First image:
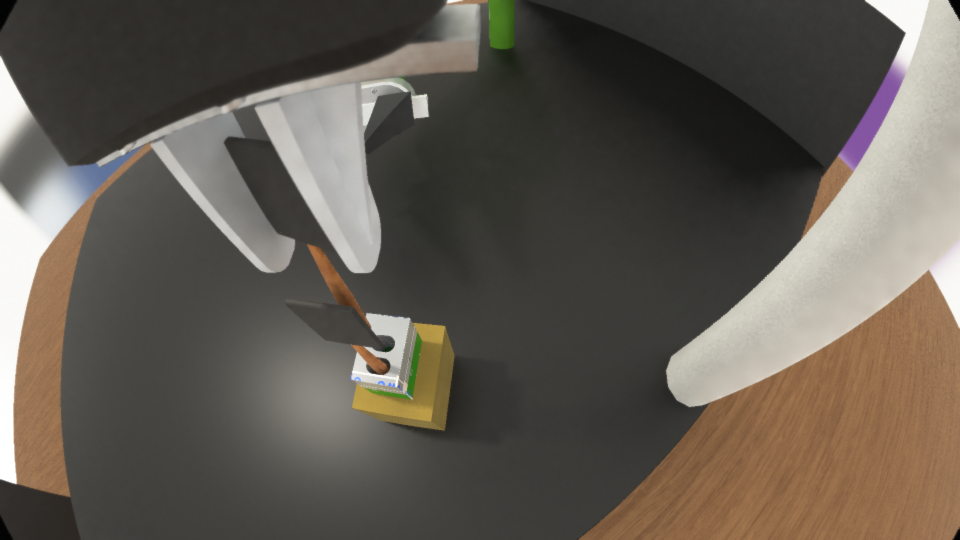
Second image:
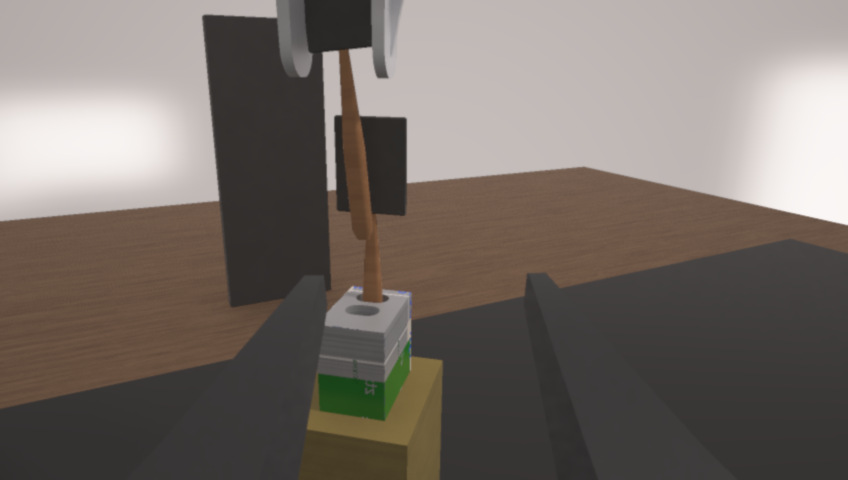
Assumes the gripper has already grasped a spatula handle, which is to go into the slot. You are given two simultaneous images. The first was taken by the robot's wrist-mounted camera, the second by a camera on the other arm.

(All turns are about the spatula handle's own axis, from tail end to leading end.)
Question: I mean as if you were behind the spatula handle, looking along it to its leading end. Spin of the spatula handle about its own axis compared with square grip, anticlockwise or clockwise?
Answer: clockwise

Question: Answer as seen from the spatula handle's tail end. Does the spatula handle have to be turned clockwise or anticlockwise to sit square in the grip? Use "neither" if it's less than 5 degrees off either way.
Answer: anticlockwise

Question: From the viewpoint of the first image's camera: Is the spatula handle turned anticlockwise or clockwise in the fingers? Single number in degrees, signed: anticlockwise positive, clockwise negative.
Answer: -16

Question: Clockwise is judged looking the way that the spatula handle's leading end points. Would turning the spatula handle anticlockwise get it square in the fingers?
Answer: yes
